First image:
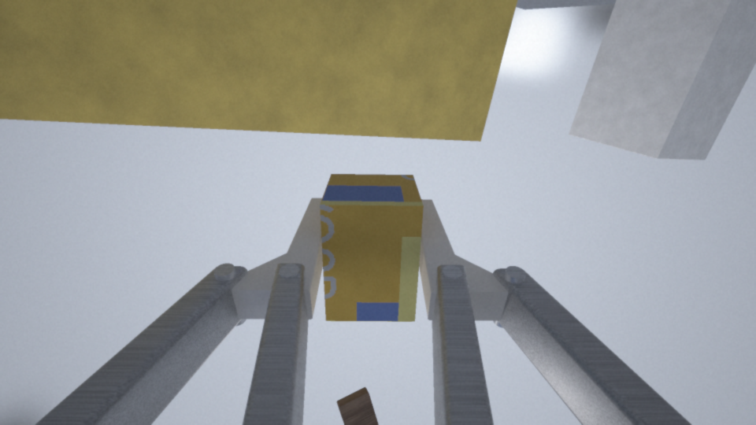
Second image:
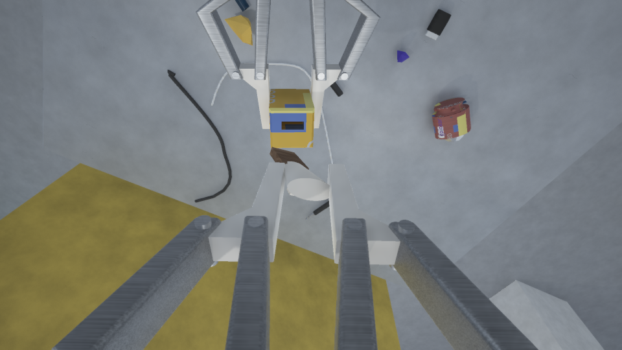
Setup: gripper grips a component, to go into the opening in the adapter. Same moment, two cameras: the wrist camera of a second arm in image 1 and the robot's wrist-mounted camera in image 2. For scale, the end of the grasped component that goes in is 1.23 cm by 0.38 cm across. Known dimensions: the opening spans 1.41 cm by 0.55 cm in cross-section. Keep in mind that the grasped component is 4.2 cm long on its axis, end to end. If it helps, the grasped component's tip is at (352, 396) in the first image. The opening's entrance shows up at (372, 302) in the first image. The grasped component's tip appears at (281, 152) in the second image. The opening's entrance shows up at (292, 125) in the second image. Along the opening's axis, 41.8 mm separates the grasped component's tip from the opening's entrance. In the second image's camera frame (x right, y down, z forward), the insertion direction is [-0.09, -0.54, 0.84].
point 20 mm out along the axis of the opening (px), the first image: (371, 346)
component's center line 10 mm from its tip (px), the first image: (359, 417)
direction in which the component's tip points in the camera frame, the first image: [-0.24, -0.94, -0.24]
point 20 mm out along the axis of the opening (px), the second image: (294, 139)
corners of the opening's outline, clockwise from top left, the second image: (281, 121), (303, 121), (303, 129), (281, 129)
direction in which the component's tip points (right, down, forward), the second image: [-0.34, -0.38, 0.86]
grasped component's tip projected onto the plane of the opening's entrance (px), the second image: (281, 120)
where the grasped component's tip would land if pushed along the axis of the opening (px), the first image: (351, 308)

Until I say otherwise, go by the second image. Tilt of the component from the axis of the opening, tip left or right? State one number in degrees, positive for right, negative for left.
-15.2

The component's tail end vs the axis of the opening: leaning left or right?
right

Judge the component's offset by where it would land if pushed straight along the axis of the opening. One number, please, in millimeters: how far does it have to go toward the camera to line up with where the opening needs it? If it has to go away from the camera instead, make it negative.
-4 mm

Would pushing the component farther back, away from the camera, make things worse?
No

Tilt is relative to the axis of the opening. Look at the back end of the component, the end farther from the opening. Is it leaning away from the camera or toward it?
Toward it

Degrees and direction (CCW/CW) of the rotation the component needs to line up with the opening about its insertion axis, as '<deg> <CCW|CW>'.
21.3 CCW

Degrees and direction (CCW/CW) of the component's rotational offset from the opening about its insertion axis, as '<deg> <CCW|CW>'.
21.3 CW

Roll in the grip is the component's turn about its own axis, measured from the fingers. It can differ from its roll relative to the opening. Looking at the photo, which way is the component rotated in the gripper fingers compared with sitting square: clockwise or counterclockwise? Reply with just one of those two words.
clockwise

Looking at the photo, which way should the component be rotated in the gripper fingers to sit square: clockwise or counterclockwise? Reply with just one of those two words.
counterclockwise
